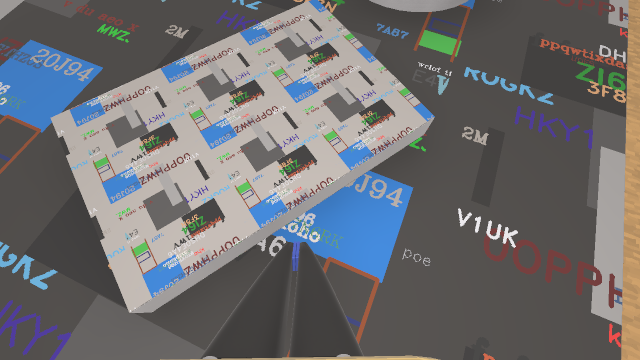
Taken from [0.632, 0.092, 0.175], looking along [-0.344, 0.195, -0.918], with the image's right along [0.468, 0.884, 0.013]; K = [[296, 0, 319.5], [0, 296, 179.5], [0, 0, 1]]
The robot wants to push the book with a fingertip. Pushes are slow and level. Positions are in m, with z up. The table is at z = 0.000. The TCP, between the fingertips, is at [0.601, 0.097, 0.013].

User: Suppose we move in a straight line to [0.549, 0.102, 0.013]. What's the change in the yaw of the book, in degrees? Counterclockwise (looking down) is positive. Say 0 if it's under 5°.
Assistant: 0

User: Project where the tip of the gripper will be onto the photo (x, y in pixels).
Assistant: [268, 167]
